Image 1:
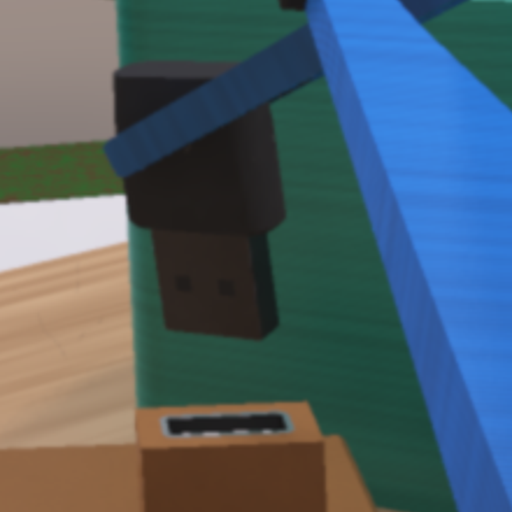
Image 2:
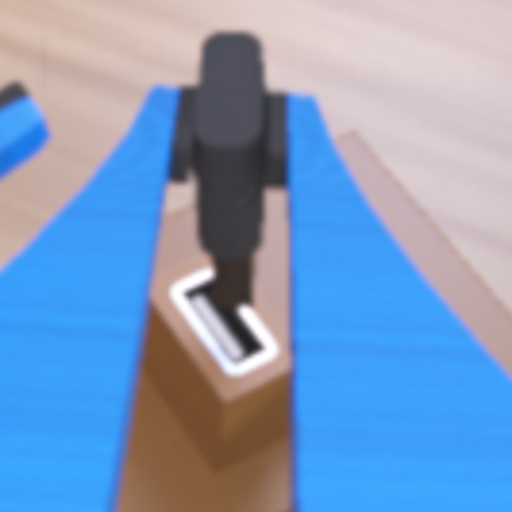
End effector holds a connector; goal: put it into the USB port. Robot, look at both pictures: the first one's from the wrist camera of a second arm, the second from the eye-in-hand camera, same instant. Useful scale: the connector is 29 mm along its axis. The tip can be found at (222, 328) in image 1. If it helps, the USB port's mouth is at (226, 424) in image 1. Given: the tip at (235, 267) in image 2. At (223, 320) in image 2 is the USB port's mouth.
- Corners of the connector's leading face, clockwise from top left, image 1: (164, 330), (184, 315), (281, 326), (261, 342)
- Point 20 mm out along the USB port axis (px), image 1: (217, 243)
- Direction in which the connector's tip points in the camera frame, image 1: [0.15, 0.98, 0.12]
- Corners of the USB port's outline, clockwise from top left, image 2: (177, 291), (214, 273), (271, 350), (233, 369)
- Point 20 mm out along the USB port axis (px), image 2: (236, 218)
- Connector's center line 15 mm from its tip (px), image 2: (232, 179)
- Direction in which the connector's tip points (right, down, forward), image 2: [0.05, 0.71, 0.70]
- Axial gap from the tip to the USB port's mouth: 10.4 mm
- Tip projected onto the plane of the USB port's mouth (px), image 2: (229, 318)
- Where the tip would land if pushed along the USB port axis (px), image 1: (226, 422)

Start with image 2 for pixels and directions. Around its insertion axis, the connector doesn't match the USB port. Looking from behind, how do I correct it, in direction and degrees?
Counter-clockwise by 35°

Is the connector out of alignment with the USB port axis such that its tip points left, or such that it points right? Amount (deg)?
6° right

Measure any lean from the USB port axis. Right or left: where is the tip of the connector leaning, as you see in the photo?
right

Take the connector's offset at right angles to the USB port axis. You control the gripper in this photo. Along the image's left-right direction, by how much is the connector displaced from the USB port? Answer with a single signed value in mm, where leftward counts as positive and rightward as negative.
-0.6 mm

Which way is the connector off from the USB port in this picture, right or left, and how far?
Right, 0.6 mm

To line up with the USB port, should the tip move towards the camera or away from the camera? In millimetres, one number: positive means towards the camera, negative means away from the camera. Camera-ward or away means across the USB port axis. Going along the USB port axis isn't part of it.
0.4

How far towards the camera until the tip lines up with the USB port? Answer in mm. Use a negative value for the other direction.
0.4

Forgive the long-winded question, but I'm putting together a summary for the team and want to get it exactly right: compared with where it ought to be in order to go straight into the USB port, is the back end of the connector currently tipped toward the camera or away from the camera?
Away

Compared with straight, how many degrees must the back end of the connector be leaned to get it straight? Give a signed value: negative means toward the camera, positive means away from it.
-3°
